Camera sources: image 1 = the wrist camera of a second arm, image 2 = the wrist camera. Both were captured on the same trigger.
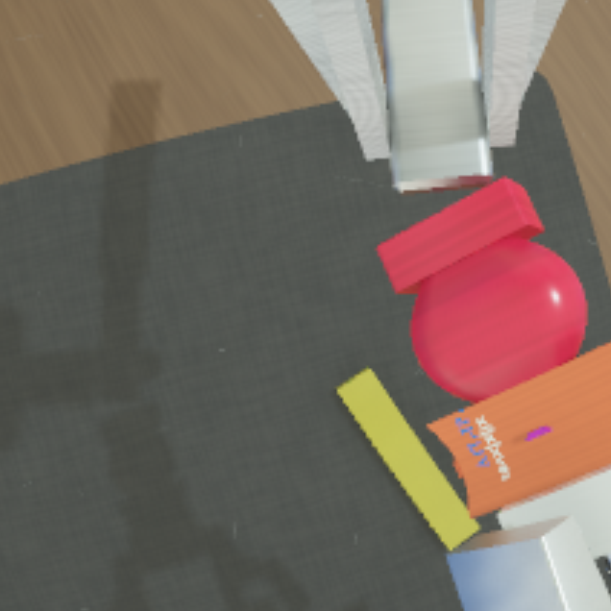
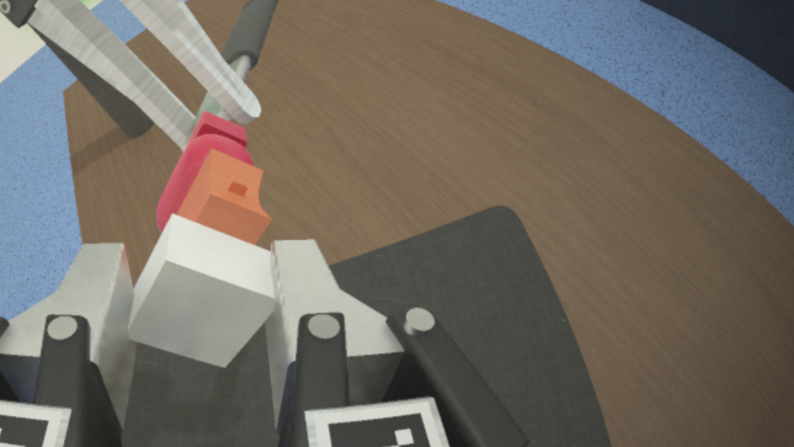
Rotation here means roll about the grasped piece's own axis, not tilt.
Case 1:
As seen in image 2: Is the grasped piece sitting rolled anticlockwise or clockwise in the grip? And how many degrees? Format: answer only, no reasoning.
clockwise, 27 degrees
